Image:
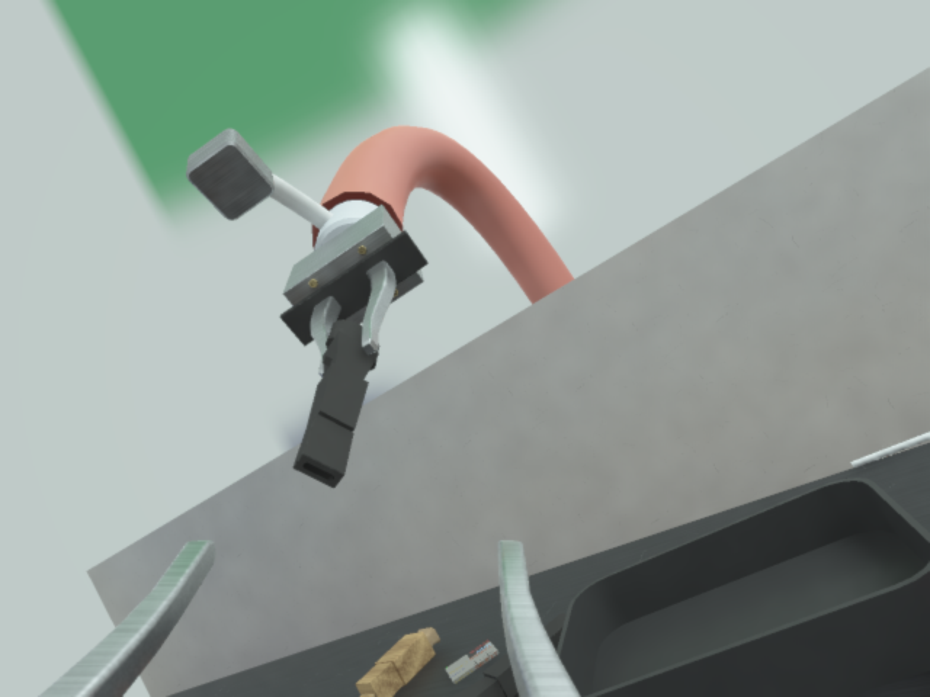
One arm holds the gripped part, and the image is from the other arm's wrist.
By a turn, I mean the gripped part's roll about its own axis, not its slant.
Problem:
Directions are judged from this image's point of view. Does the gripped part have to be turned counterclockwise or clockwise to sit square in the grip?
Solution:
clockwise
